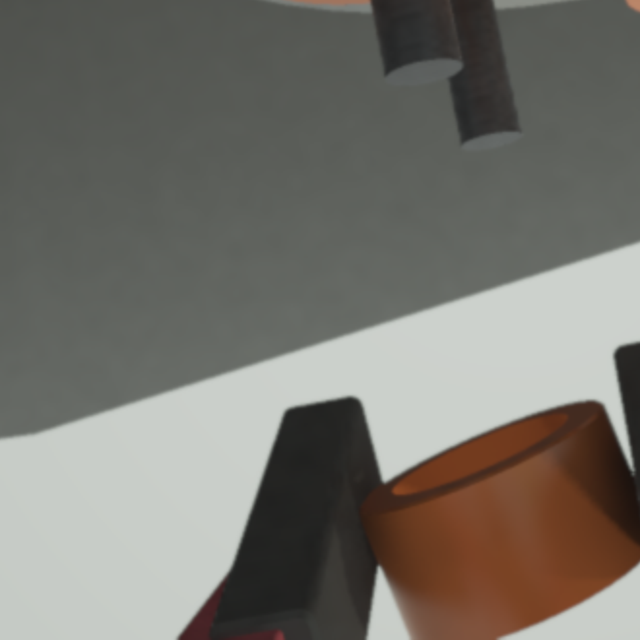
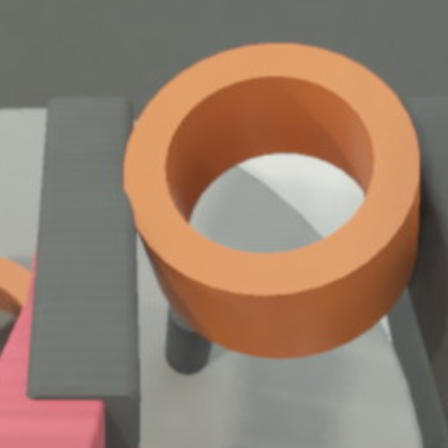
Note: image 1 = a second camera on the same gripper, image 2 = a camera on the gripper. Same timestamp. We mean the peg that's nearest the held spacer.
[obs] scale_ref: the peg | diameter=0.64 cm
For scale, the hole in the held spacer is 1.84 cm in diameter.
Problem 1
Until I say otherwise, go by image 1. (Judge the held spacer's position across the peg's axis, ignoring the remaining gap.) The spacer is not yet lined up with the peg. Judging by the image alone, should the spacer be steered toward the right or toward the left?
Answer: Toward the right
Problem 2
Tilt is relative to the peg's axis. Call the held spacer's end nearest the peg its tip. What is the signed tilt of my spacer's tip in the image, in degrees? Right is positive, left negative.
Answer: -11°
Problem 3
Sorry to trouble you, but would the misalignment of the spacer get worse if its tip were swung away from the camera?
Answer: No
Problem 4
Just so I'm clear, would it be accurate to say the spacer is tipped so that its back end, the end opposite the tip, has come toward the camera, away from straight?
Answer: No
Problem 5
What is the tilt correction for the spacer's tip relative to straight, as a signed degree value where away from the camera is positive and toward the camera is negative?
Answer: +9°
